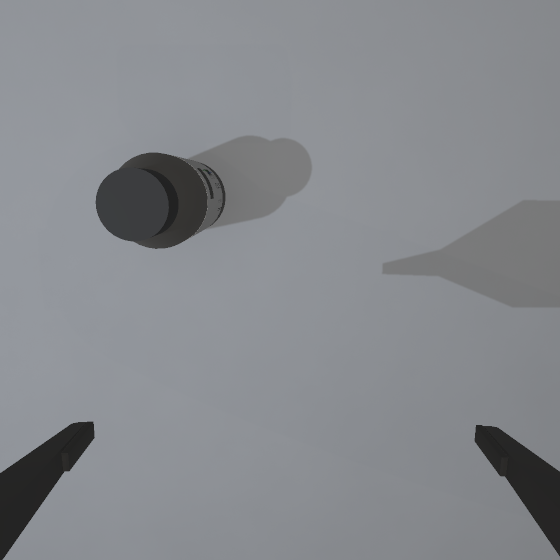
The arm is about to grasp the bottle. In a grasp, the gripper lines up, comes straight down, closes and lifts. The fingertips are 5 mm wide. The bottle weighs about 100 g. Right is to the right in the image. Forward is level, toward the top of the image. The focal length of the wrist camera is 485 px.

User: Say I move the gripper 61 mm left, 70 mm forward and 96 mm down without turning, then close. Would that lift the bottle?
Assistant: No.
